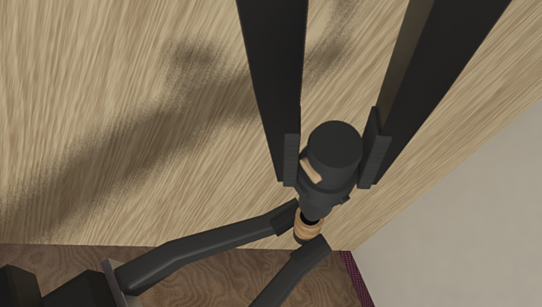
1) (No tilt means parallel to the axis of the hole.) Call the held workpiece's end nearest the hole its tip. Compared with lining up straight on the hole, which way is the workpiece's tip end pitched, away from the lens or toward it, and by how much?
Away from the lens, 6°

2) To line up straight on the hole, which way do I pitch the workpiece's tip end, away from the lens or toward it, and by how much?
Toward the lens, 6°
